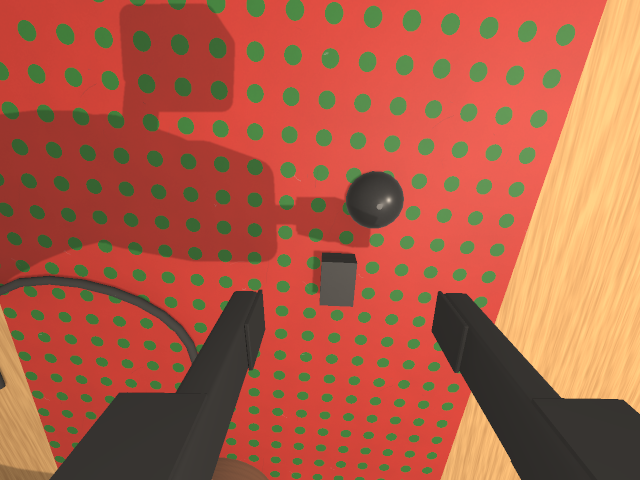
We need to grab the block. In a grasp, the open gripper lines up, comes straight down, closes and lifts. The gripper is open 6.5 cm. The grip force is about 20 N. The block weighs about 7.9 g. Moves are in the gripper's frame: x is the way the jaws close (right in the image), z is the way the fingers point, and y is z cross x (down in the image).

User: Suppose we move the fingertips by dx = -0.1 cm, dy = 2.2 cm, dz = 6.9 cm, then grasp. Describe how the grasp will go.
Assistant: It's held firmly, and lifts cleanly.
